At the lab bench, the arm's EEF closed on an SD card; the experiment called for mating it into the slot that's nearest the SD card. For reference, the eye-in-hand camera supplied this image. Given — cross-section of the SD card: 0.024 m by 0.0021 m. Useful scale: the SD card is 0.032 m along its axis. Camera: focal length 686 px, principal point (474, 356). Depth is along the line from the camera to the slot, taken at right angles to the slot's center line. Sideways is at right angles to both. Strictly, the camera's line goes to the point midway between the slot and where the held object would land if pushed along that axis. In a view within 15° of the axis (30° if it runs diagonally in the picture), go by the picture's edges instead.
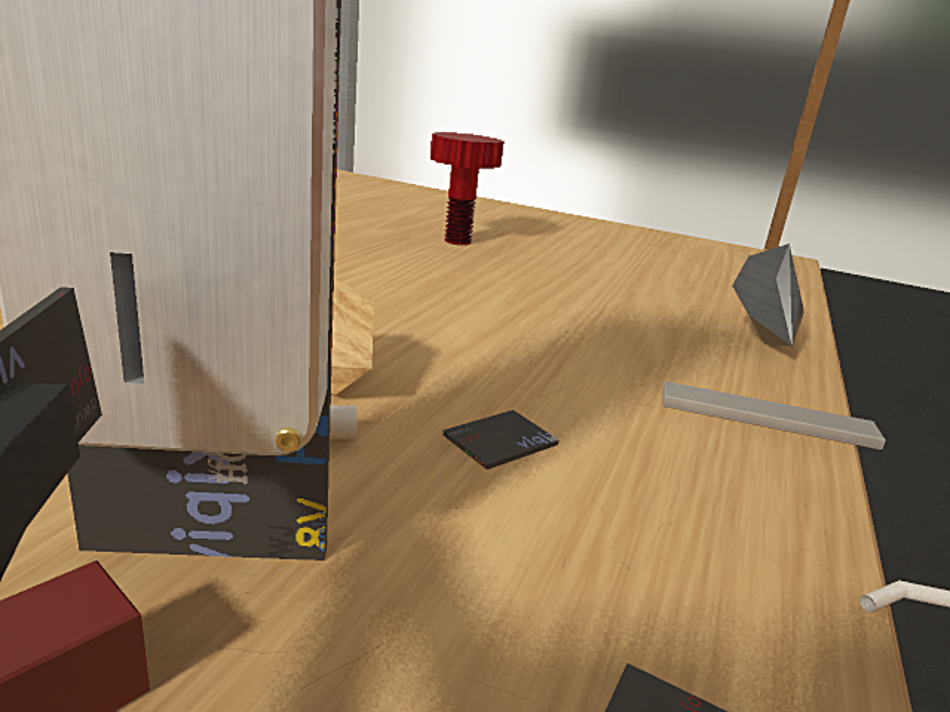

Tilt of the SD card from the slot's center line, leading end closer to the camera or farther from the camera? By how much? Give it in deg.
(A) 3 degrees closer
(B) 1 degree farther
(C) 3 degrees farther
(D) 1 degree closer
A

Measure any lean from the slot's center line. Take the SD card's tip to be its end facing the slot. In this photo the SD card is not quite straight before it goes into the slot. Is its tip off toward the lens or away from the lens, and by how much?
Toward the lens, 3°

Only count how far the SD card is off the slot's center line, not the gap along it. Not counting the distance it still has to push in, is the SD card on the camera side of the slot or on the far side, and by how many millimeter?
On the far side, 3 mm.

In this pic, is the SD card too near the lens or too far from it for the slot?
Too far

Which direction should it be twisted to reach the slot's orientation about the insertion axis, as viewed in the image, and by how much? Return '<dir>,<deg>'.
clockwise,3

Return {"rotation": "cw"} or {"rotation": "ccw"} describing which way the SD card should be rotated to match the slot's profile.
{"rotation": "cw"}

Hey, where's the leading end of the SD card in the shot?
(82, 353)

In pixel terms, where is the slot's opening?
(127, 320)

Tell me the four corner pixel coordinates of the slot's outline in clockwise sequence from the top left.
(109, 252), (132, 254), (144, 383), (123, 382)

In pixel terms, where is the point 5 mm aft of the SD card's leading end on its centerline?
(68, 367)

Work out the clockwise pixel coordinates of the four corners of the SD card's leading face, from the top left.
(60, 286), (74, 287), (102, 414), (90, 414)

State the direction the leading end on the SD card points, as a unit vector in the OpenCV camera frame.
[-0.04, -0.45, 0.89]

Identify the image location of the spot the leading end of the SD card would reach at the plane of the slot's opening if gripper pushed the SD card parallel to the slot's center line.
(111, 327)
